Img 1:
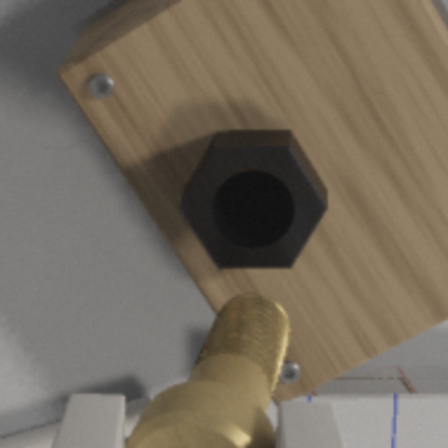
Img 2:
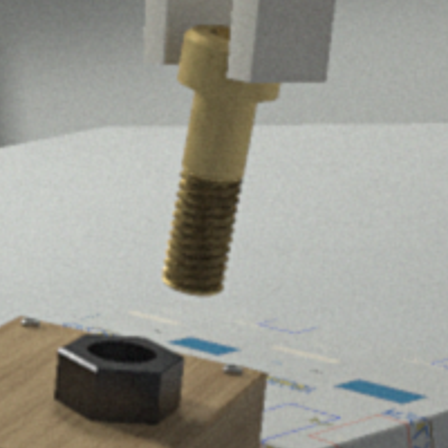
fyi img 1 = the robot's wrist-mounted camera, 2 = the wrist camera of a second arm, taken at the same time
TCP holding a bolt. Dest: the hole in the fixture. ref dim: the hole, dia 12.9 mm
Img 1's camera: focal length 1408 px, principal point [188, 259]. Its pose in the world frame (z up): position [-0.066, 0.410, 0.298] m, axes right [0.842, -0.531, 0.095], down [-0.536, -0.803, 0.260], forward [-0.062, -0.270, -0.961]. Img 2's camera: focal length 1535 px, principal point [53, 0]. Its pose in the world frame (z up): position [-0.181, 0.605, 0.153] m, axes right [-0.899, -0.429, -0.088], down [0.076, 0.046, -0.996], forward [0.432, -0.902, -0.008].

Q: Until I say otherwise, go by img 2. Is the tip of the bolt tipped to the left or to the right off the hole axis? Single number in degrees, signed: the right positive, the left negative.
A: -4
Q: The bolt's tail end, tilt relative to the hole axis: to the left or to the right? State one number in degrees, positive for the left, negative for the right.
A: -4
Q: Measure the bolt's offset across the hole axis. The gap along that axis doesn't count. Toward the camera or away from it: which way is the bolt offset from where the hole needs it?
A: Away
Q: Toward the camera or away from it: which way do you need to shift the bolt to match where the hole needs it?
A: Toward
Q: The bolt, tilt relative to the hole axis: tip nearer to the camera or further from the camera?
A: Further
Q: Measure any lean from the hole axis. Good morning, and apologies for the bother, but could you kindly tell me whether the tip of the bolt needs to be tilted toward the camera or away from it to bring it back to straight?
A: Toward
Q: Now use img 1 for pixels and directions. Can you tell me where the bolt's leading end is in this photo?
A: [253, 327]
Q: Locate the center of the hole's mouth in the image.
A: [253, 209]
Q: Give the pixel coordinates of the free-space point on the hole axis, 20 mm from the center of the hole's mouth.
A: [249, 255]
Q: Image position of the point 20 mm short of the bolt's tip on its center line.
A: [231, 384]
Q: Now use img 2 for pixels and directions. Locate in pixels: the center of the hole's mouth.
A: [121, 351]
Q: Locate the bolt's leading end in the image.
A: [191, 284]
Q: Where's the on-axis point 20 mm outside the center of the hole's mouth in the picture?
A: [132, 244]
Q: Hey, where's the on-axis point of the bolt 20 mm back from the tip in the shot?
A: [210, 183]
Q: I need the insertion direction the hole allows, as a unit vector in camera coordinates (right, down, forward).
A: [-0.09, 0.99, 0.09]
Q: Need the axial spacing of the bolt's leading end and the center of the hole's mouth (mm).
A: 11.2 mm
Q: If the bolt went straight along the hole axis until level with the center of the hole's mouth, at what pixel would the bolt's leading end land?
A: [186, 342]
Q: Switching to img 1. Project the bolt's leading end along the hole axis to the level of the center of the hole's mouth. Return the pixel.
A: [255, 299]
